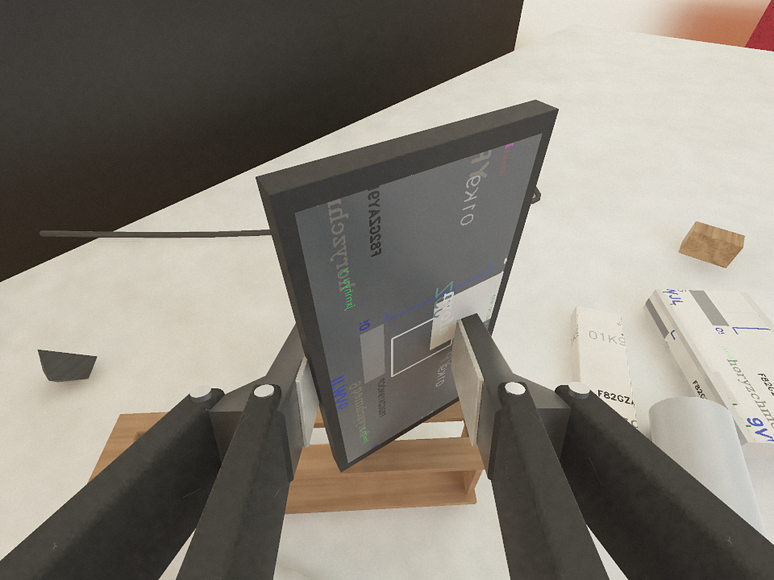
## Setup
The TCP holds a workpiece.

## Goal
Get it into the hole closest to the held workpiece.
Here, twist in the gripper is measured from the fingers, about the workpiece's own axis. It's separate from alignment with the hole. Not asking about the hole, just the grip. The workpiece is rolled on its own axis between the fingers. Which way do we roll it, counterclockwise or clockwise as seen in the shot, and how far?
Clockwise, 31°

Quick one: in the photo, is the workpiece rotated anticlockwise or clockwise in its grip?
It's rotated anticlockwise in its grip.

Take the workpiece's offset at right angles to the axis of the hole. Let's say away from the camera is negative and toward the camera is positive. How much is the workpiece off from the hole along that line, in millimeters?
-1 mm

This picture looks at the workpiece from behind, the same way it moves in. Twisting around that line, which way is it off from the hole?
Counterclockwise.

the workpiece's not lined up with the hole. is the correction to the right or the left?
to the left

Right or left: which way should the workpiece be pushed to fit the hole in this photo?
It should be pushed to the left.

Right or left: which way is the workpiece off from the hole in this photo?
It's off to the right.
